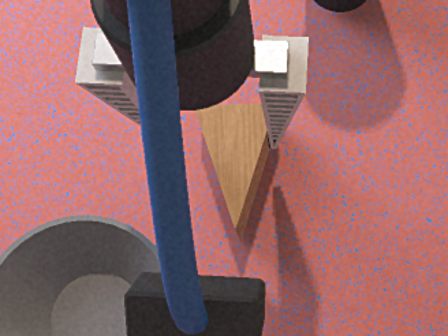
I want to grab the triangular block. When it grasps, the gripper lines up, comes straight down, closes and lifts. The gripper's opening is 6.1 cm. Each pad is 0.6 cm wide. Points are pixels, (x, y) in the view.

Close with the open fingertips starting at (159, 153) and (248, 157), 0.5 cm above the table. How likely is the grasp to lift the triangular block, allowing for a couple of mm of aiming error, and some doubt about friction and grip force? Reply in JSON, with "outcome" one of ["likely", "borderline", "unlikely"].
{"outcome": "unlikely"}
